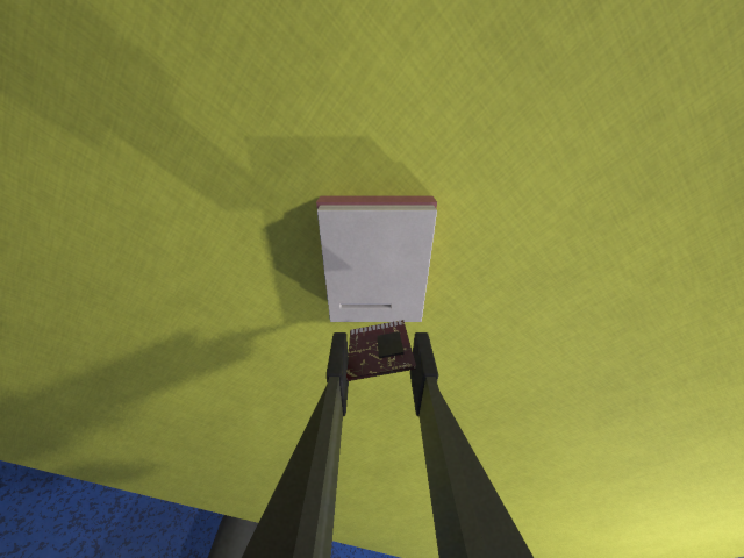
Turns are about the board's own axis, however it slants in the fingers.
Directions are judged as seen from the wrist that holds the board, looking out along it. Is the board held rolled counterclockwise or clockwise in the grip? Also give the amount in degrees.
counterclockwise, 11 degrees

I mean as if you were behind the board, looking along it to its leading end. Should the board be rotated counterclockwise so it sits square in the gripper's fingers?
no

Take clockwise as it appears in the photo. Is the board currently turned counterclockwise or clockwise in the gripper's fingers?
counterclockwise

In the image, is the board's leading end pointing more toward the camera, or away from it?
away
